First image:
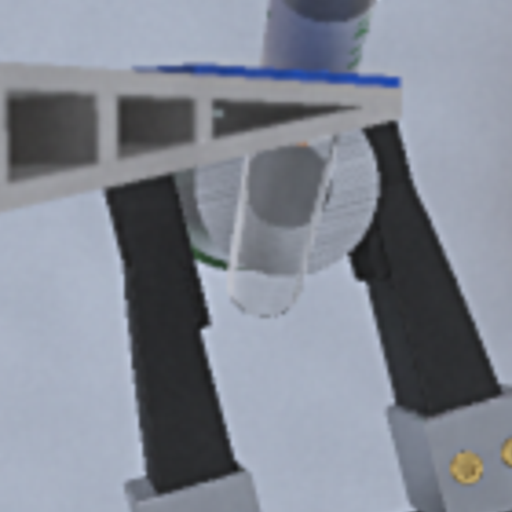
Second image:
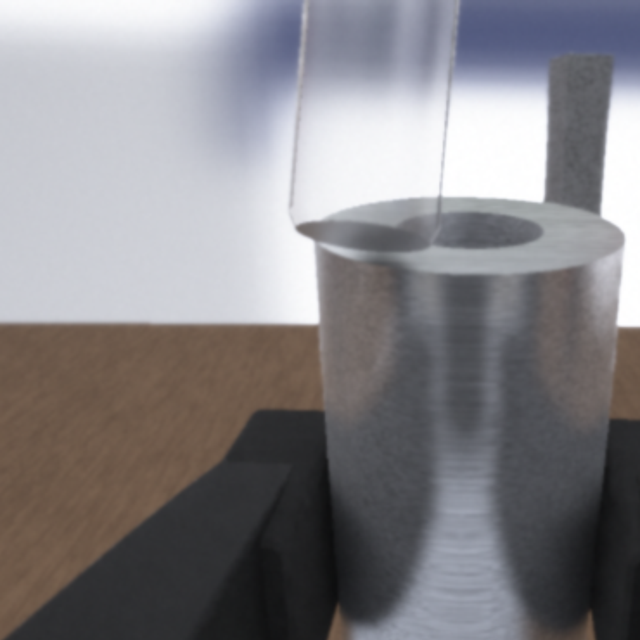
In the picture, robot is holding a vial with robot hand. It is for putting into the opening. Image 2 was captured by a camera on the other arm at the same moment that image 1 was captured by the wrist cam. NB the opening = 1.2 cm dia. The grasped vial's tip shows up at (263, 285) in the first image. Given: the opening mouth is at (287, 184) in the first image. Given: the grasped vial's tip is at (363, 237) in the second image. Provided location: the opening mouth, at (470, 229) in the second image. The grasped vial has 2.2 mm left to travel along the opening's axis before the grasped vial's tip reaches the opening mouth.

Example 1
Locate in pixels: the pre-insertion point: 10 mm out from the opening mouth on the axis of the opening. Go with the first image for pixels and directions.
(300, 184)
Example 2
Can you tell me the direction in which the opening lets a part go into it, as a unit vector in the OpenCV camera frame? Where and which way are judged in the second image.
[-0.02, 0.88, 0.48]
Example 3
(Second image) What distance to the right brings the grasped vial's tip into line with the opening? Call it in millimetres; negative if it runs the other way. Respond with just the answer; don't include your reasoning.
7.8
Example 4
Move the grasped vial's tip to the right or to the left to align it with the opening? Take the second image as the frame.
Right
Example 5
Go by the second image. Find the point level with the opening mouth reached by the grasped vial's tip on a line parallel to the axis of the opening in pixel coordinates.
(364, 270)
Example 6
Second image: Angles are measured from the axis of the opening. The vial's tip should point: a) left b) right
b
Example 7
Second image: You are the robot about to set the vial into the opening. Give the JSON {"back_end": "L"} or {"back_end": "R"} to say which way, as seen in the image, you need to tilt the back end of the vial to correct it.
{"back_end": "L"}
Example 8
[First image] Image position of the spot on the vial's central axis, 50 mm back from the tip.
(302, 99)
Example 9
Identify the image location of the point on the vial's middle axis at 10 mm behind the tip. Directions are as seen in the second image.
(375, 87)
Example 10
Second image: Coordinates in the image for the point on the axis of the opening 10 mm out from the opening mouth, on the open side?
(472, 95)
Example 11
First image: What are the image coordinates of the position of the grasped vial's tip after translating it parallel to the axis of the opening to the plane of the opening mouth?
(261, 284)
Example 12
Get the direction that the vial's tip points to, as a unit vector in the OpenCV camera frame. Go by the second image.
[-0.09, 1.00, 0.04]
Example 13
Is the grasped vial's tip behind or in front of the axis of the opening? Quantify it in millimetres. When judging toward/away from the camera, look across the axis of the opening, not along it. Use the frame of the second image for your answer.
In front, 11.6 mm
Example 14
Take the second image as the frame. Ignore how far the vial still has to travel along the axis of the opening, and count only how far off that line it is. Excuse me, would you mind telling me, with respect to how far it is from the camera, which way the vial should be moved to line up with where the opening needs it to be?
Farther from the camera
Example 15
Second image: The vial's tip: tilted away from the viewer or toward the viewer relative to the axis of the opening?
Toward
